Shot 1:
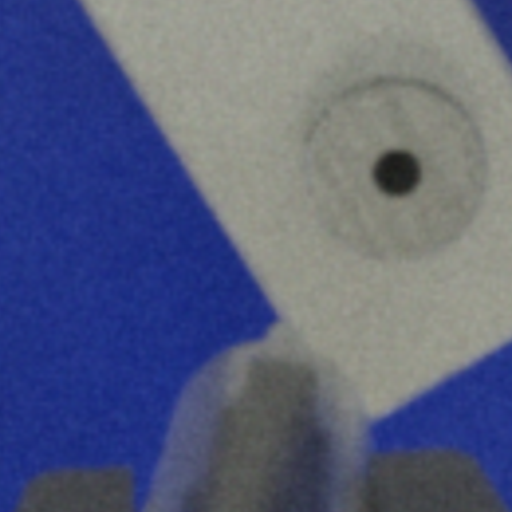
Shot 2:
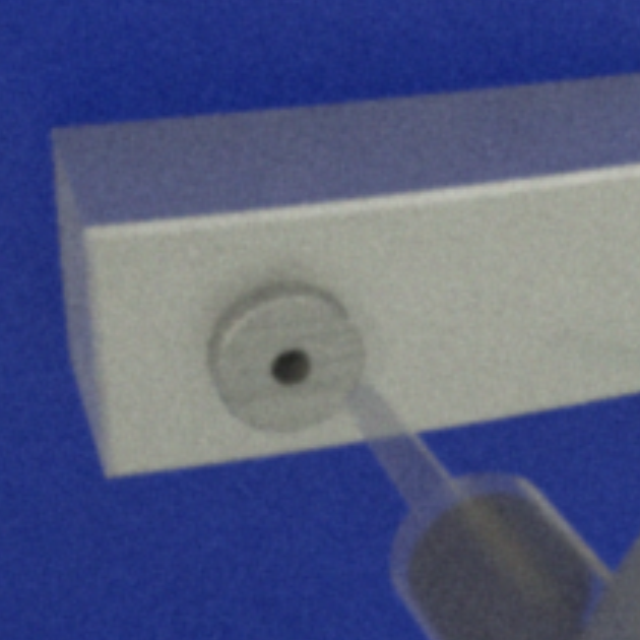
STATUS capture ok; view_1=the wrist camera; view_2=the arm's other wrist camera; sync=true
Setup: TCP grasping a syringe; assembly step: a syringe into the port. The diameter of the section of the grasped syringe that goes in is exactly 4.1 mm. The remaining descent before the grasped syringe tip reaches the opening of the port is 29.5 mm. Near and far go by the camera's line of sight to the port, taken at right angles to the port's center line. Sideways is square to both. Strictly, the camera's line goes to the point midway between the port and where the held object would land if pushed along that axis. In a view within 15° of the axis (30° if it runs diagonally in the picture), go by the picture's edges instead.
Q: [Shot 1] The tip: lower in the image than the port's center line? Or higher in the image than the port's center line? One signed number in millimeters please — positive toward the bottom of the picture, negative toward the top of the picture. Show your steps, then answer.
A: Tip at (284, 342), port at (397, 173)
Gap along the axis ≈ 29.5 mm
Pushed straight in, it lands at (278, 258)
Its miss has a component of 86.2 px toward the bottom of the picture
Scale that way ≈ 10.9 px/mm
Offset = 86.2 / 10.9 = 7.9 mm
Answer: 7.9
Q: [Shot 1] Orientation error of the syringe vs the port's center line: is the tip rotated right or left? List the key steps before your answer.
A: Tip at (284, 342)
30 mm back along its center line: (267, 461)
If it were straight, that would be at (292, 463)
The difference has a component of 25.0 px left
At about 15.85 px/mm, that's 25.0 / 15.85 = 1.6 mm
Its rear end leans asin(1.6 / 30) = 3° that way, so its tip points right
Answer: Right
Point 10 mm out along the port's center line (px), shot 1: (405, 194)
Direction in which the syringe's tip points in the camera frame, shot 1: [0.12, -0.12, 0.99]
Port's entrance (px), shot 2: (291, 367)
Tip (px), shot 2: (362, 400)
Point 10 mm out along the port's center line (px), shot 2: (317, 414)
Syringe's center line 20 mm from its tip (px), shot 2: (448, 515)
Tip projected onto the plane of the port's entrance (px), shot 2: (277, 257)
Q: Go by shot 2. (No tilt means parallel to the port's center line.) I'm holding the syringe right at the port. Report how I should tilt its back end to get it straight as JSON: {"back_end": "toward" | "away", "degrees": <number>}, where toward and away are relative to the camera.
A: {"back_end": "away", "degrees": 2}
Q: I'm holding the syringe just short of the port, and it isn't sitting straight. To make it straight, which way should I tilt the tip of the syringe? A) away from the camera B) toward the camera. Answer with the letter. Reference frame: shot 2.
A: B
